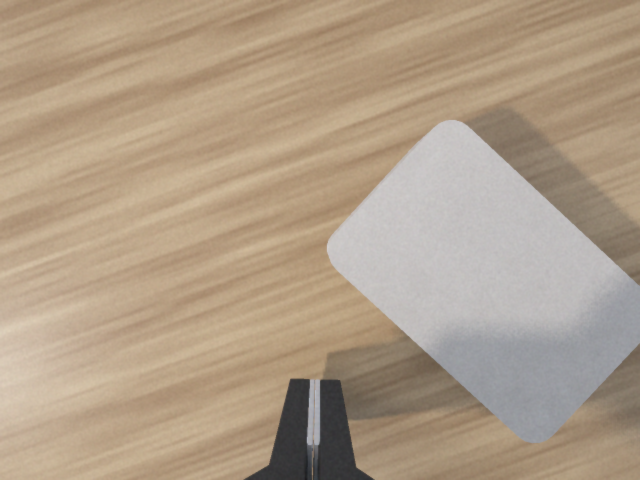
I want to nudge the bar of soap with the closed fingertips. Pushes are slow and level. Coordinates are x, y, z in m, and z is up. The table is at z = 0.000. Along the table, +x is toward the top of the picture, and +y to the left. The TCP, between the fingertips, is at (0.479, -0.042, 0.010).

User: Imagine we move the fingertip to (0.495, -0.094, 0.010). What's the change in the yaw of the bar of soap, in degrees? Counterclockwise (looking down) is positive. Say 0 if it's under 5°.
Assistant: 27
